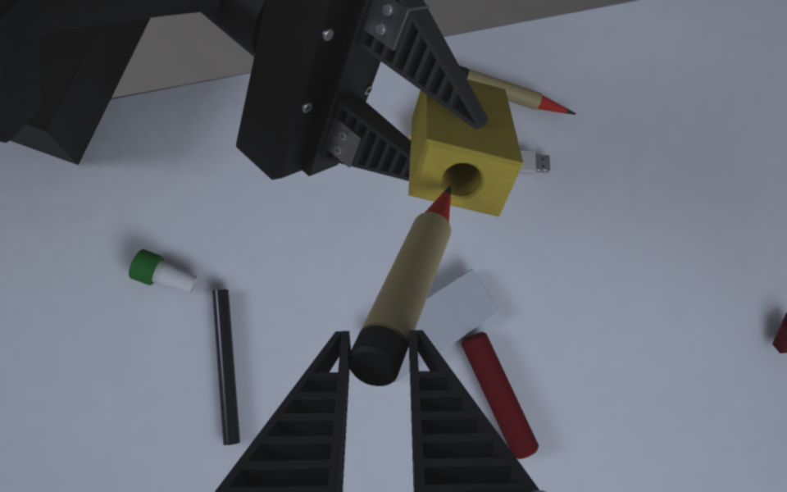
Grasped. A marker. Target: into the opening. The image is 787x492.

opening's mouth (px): (461, 181)
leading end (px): (449, 187)
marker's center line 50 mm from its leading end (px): (417, 261)
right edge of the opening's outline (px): (481, 179)
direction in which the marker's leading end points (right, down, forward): [0.27, -0.53, 0.81]
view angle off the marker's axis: 29 degrees

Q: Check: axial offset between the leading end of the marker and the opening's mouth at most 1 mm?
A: yes
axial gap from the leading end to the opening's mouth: 0 mm
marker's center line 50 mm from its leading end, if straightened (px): (454, 277)
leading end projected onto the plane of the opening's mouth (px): (449, 187)

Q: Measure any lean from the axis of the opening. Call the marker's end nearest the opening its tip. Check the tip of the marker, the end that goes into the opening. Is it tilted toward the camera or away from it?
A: Away from it

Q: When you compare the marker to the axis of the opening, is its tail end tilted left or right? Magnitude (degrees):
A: left, 12 degrees

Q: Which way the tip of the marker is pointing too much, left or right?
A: It points too much to the right.

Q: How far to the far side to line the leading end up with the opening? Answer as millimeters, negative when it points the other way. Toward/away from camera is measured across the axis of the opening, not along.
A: -2

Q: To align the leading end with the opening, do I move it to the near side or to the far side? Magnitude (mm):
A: near side, 2 mm
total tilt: 14 degrees
